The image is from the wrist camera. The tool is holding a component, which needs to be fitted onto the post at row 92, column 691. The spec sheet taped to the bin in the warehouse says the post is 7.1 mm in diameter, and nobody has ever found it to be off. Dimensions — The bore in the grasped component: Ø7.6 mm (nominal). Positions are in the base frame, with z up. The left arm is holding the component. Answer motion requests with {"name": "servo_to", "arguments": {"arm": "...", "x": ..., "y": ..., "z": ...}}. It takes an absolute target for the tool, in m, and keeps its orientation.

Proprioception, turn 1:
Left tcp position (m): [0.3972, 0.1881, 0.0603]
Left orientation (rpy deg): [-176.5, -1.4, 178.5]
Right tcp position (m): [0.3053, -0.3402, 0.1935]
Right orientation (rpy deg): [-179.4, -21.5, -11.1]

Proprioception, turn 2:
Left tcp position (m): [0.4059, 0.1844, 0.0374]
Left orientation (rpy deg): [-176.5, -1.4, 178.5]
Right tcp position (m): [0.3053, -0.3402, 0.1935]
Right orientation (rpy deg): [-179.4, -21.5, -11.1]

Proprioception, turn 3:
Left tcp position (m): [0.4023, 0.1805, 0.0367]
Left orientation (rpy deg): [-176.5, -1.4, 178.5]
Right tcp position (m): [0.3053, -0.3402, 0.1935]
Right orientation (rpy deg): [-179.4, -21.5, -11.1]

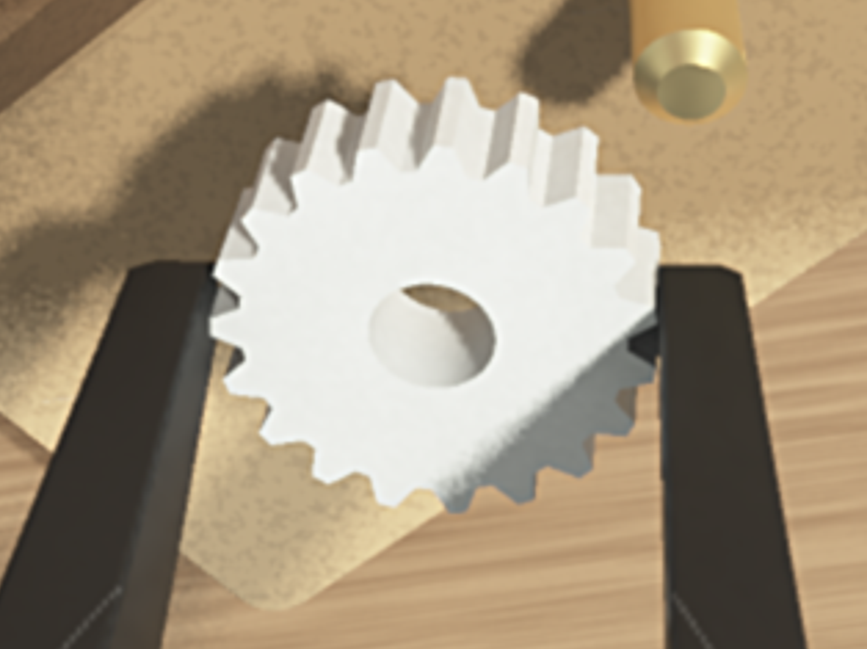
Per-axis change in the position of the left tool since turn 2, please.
[-0.0036, -0.0039, -0.0007]

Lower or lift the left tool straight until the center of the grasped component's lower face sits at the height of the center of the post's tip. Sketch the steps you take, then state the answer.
Now at [0.4023, 0.1805, 0.0367]
Move by [0.0000, 0.0000, -0.0032]
x: 0.4023 + 0.0000 = 0.4023
y: 0.1805 + 0.0000 = 0.1805
z: 0.0367 - 0.0032 = 0.0335
So: {"name": "servo_to", "arguments": {"arm": "left", "x": 0.4023, "y": 0.1805, "z": 0.0335}}

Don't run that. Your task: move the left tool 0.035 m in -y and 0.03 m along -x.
{"name": "servo_to", "arguments": {"arm": "left", "x": 0.3723, "y": 0.1455, "z": 0.0367}}
